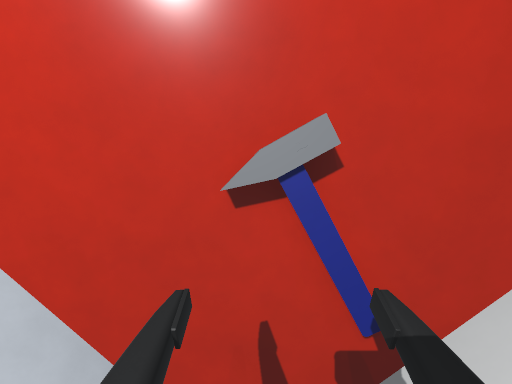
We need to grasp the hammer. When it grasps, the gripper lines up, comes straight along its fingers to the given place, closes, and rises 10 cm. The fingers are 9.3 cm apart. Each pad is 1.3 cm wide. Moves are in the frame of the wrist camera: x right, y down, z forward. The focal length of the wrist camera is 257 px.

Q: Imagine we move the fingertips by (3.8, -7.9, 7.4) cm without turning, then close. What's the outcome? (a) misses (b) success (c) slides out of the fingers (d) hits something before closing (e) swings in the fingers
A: d

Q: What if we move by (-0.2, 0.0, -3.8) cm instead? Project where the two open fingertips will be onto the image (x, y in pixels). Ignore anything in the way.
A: (159, 338) and (410, 338)

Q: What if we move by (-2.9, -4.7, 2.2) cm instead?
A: (151, 205) and (305, 204)

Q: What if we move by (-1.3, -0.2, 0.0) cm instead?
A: (165, 293) and (345, 293)
